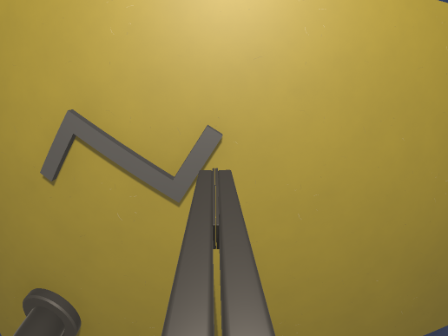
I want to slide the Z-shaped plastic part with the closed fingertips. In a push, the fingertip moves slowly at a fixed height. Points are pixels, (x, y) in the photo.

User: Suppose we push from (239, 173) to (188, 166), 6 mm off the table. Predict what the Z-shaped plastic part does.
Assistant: It slides along with almost no turn.

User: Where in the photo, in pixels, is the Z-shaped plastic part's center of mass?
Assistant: (122, 155)
